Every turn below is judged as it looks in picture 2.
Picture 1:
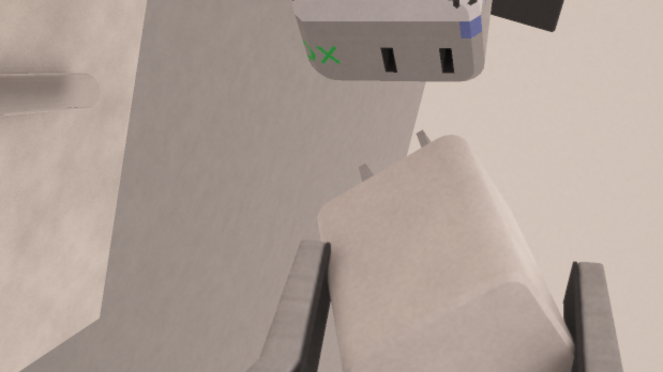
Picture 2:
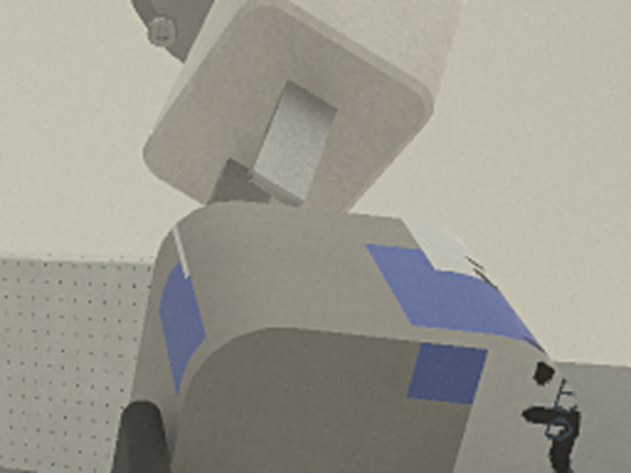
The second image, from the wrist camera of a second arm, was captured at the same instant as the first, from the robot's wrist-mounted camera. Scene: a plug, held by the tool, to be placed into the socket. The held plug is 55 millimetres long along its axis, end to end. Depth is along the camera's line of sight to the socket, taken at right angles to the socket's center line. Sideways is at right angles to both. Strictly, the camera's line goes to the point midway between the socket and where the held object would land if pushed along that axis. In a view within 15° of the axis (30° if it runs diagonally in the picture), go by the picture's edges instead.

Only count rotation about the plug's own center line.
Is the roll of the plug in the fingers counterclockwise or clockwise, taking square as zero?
clockwise
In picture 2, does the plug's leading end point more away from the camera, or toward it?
toward
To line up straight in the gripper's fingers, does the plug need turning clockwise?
no
